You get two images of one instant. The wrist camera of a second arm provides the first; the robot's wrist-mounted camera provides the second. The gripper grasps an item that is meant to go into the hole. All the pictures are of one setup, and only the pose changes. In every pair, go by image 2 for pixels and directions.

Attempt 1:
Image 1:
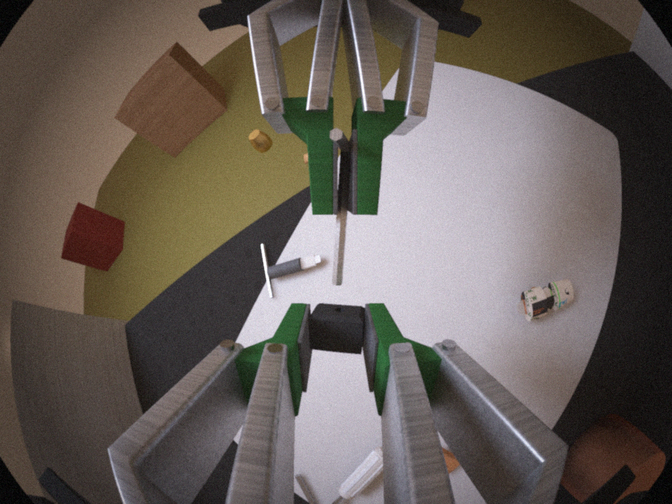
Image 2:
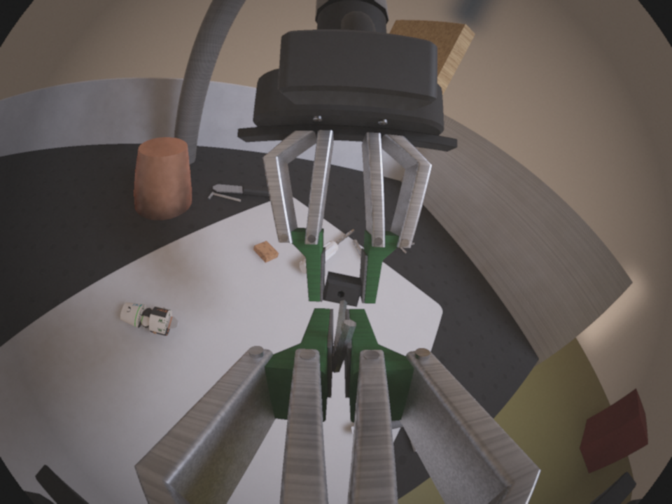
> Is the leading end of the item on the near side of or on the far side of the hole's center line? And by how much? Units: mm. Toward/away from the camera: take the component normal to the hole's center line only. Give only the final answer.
Far side, 0.7 mm
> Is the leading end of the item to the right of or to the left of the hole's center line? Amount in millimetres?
Right, 1.1 mm
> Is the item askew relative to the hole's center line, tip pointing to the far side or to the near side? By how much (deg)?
Far side, 1 deg
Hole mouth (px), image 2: (341, 294)

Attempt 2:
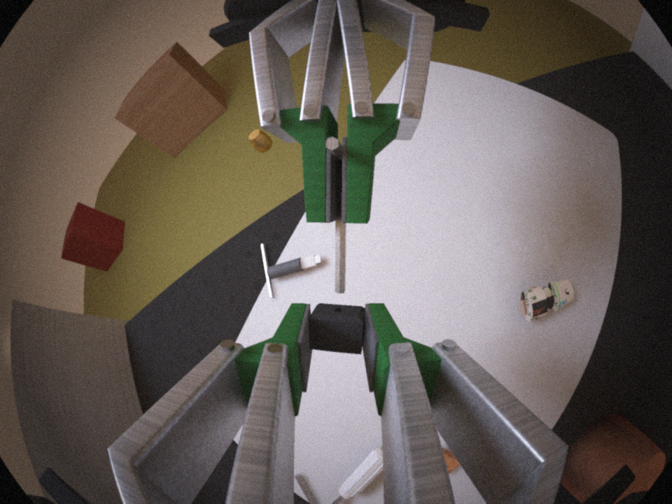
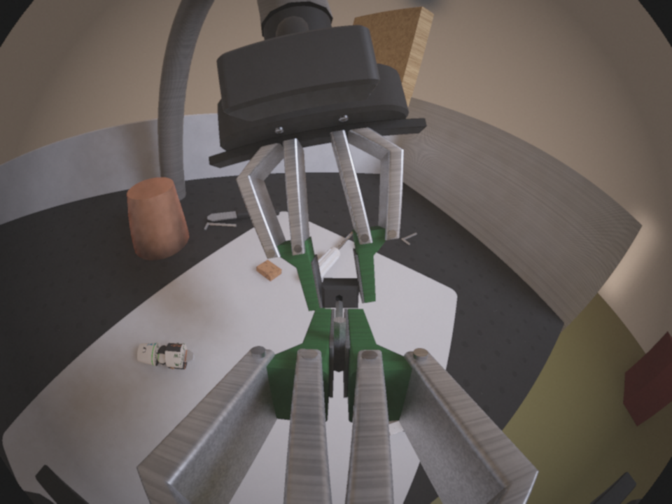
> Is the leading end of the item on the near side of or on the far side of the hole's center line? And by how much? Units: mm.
0.0 mm
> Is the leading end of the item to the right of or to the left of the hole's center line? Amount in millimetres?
0.0 mm
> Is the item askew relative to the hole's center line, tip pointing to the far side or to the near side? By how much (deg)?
0 deg
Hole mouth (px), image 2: (339, 298)
